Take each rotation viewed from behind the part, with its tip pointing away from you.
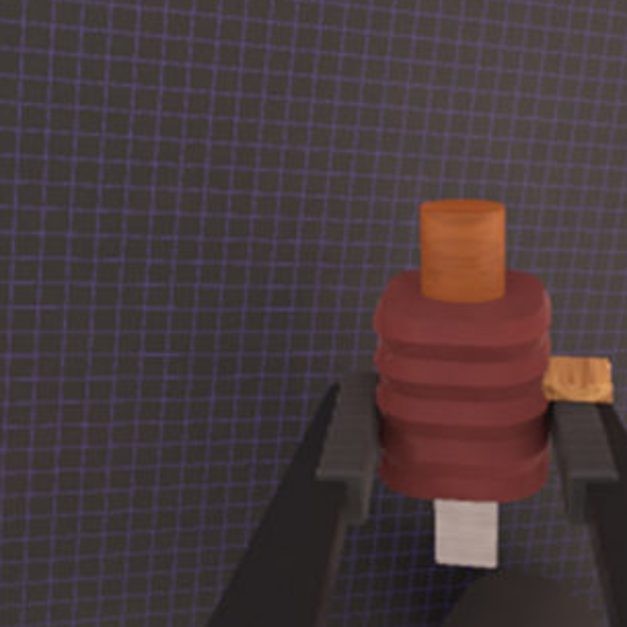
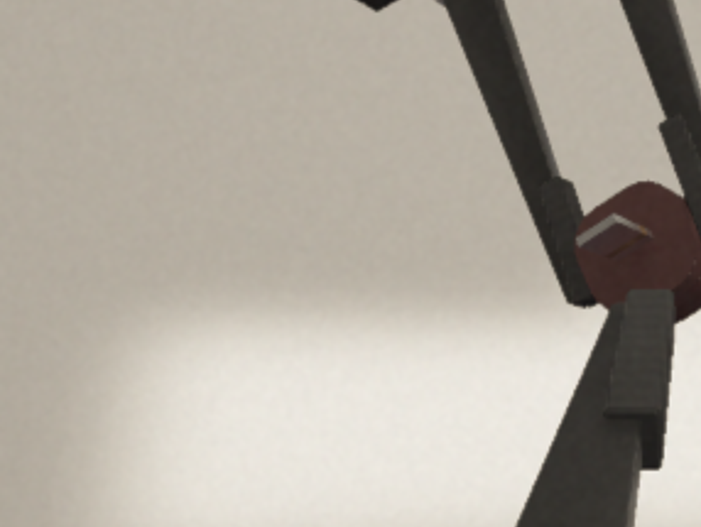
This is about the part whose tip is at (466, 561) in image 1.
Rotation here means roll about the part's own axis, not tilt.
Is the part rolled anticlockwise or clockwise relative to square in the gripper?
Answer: clockwise
